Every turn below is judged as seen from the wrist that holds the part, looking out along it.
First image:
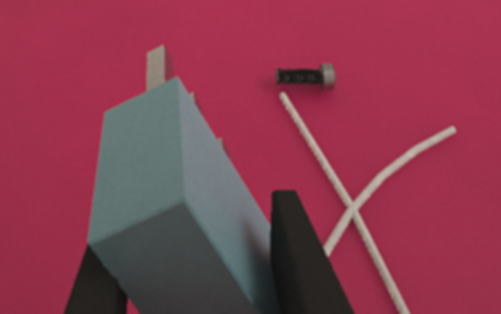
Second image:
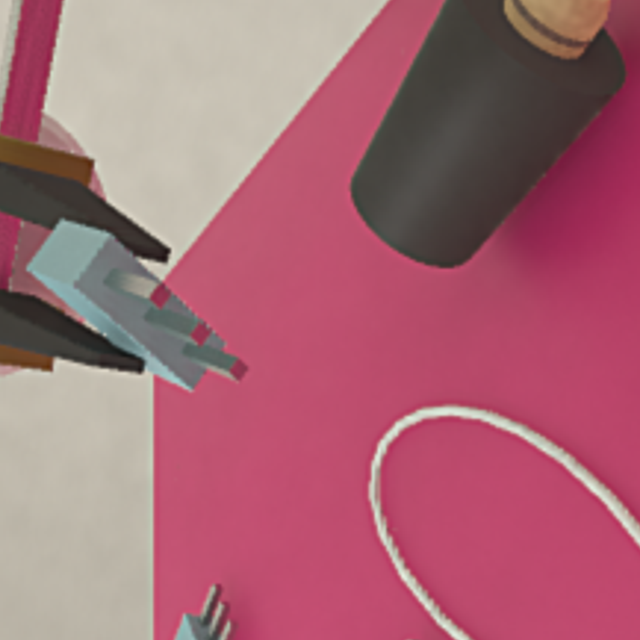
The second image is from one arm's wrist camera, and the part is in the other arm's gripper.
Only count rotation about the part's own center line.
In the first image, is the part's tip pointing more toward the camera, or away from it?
away
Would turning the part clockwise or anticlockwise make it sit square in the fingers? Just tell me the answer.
clockwise
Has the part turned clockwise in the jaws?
no
